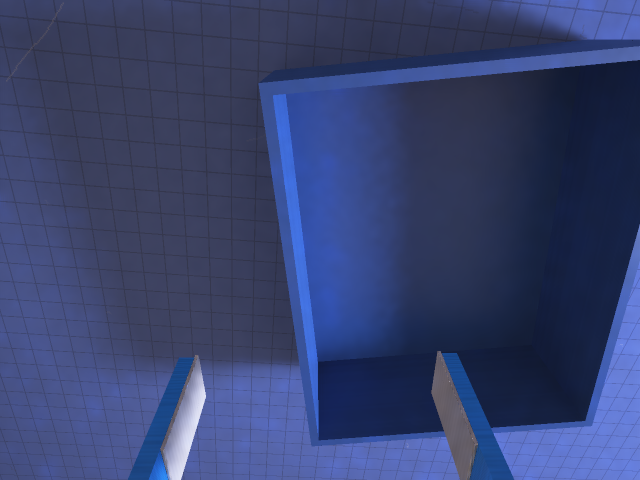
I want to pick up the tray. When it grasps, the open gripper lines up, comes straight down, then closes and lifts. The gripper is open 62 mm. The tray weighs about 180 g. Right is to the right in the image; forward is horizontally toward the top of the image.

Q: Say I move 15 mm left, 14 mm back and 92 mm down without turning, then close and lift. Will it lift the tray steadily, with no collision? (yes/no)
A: yes
